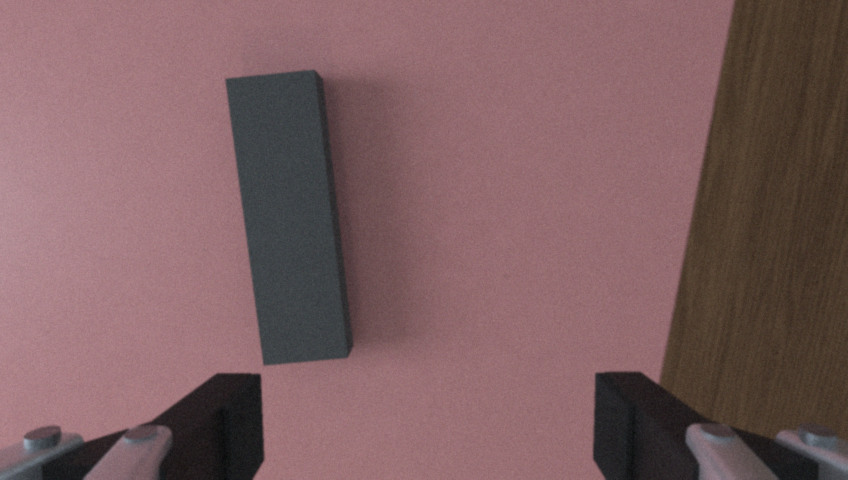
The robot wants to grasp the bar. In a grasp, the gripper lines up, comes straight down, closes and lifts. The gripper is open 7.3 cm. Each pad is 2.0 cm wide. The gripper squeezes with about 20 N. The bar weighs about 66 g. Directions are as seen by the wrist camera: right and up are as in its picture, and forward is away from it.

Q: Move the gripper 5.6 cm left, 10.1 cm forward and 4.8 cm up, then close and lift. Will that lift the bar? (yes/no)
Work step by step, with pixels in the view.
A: Open fingertips: (208, 218) and (379, 217)
Their height above the table: 1.3 cm
Way in: clear.
The fingers overlap it by 0.3 cm from their tips.
Width at the pads: 3.7 cm
Once gripped, the pads press on it head-on.
Weight: about 66 g
Center of mass: (293, 220), 0.1 cm horizontally from the middle of where it's gripped
The pads can hold that.
Answer: yes
